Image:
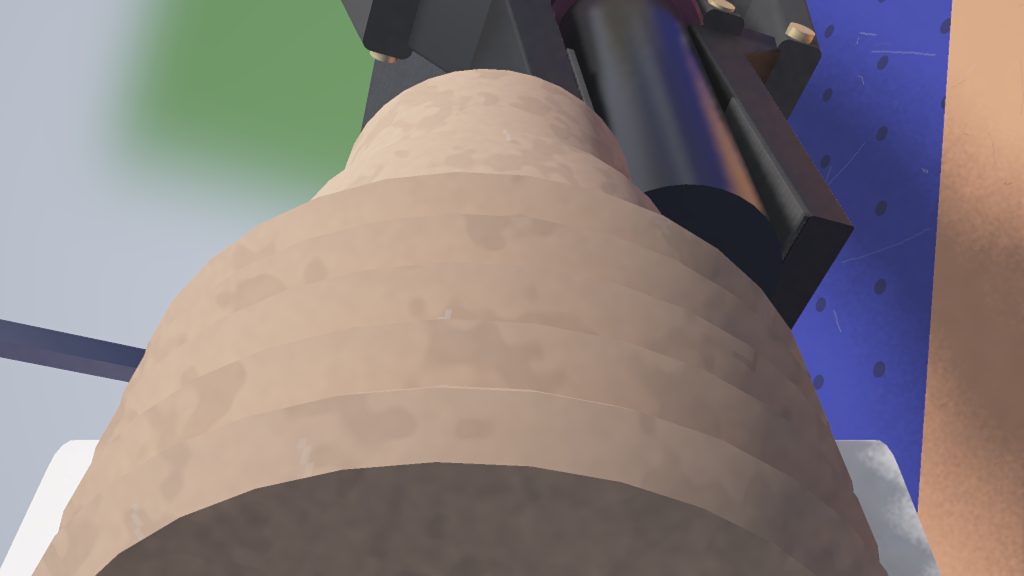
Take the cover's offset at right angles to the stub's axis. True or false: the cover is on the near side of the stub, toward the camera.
True
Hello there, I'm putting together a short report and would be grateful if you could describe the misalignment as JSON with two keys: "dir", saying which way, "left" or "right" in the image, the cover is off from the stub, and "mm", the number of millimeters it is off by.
{"dir": "left", "mm": 18}
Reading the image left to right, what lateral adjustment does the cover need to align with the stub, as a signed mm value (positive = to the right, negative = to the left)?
+18 mm
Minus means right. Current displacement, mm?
18 mm
